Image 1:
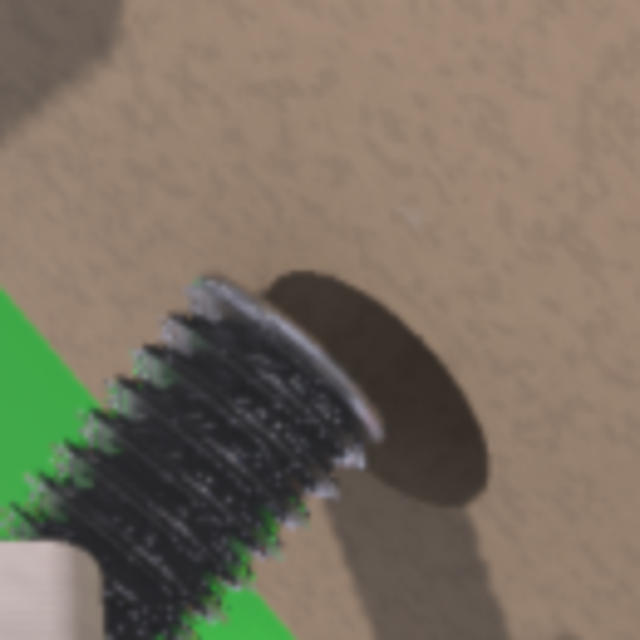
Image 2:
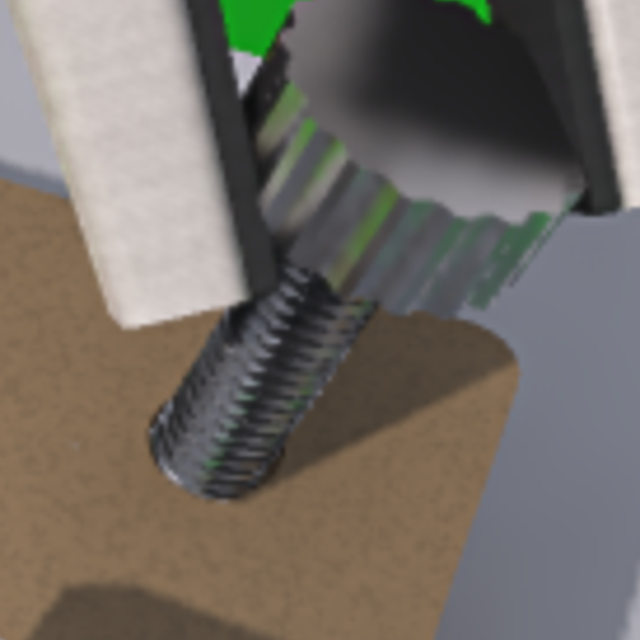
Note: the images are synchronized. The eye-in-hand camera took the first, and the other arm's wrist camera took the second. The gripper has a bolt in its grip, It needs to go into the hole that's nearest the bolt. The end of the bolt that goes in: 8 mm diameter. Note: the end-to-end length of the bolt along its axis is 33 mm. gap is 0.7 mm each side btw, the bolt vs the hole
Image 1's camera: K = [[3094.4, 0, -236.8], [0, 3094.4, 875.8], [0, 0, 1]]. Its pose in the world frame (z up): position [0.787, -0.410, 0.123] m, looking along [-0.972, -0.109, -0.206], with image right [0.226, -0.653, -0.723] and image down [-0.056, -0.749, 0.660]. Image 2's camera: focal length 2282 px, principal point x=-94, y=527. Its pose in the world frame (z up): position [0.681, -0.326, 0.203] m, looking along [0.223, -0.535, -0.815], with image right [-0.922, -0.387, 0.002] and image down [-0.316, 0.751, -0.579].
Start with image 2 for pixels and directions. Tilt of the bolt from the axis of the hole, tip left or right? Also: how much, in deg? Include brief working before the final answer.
Tip at x=203, y=457
30 mm back along its center line: x=411, y=136
If it were straight, that would be at x=260, y=133
The difference has a component of 150.9 px right
At about 17.84 px/mm, that's 150.9 / 17.84 = 8.5 mm
Its back end leans asin(8.5 / 30) = 16° that way, so its tip points left
Final answer: Left, 16°
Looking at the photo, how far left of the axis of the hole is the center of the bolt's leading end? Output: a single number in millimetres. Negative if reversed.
+0.7
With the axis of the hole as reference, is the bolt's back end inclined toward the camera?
No
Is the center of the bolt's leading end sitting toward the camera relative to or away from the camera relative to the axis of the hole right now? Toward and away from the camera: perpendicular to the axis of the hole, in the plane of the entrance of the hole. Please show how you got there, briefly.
Image 2: tip at x=203, y=457, hole at x=216, y=441
Image 1: tip at x=296, y=350, hole at x=374, y=391
Let g be the gap along the axis, d the offset away from image 2's camera, and s the offset to the right in image 2
s ≈ -0.7 mm
In image 2 it looks -1.2 mm out along the axis: 0.62 g + 0.79 d = -1.2
In image 1 it looks 0.9 mm out along the axis: 0.9 g - 0.02 d + 0.44 s = 0.9
Solving: g = 1.3 mm, d = -2.5 mm
Final answer: Toward
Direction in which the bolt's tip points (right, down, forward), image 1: [0.65, -0.76, -0.07]
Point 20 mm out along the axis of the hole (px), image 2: x=253, y=239
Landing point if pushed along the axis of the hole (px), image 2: x=201, y=468
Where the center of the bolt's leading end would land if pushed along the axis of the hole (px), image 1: x=323, y=325
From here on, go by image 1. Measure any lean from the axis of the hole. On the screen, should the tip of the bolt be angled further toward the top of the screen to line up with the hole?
No
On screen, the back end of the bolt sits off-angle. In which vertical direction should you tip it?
Up
